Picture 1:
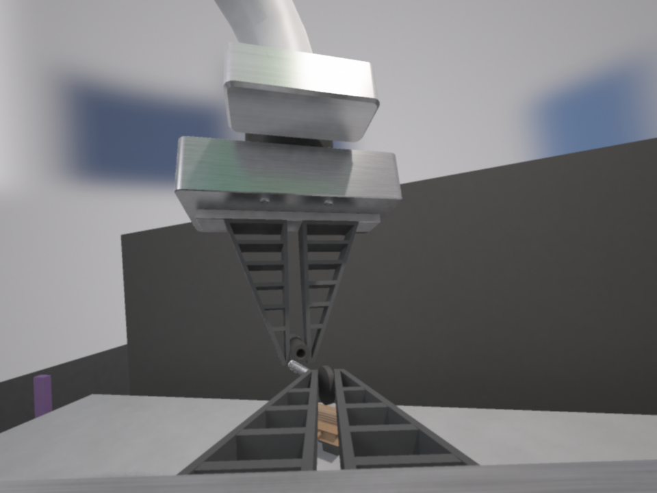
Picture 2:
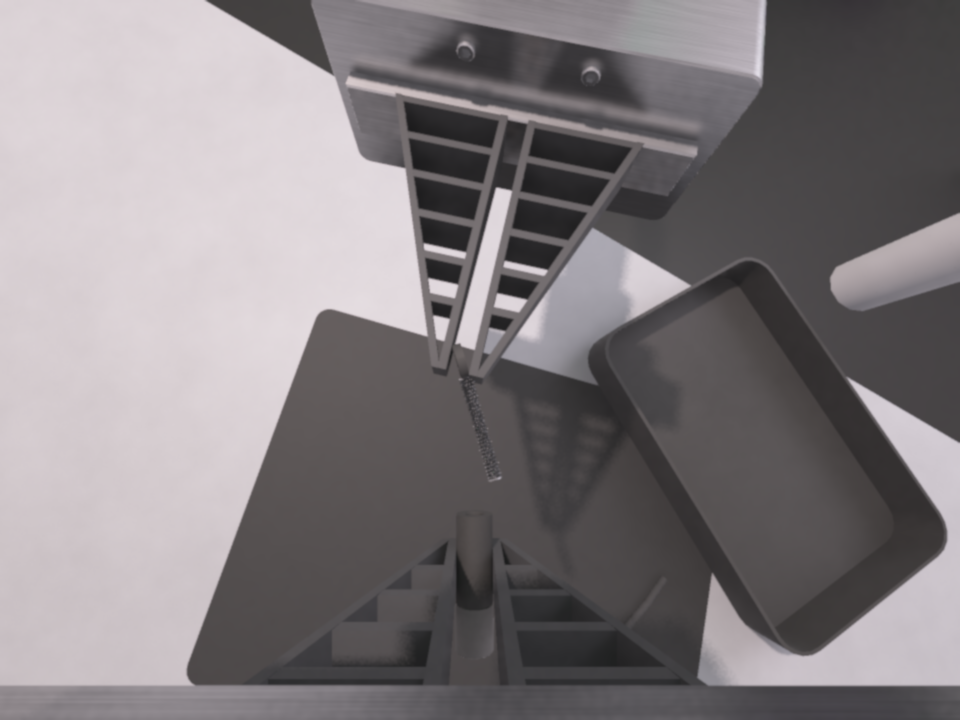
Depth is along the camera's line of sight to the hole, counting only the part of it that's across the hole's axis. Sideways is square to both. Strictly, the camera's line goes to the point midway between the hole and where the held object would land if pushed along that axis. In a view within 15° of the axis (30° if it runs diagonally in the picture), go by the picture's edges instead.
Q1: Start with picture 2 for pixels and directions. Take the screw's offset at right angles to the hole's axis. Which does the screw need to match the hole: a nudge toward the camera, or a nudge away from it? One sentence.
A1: It needs a nudge toward the camera.
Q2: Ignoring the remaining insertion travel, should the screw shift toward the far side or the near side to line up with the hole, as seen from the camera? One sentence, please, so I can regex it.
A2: It should shift toward the near side.
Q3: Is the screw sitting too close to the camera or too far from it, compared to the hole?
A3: Too far
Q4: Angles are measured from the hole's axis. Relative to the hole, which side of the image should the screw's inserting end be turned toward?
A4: Left
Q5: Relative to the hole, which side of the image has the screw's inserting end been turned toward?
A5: Right
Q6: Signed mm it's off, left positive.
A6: -5.4 mm
